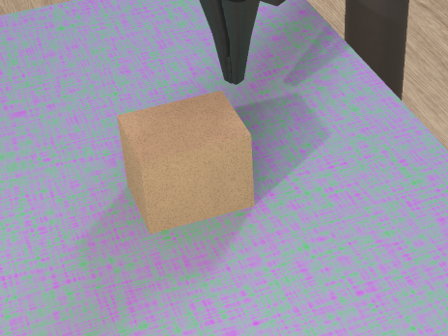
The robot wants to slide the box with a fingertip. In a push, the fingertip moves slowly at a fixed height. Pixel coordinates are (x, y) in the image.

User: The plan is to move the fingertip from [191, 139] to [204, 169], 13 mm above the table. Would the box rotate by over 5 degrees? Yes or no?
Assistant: Yes
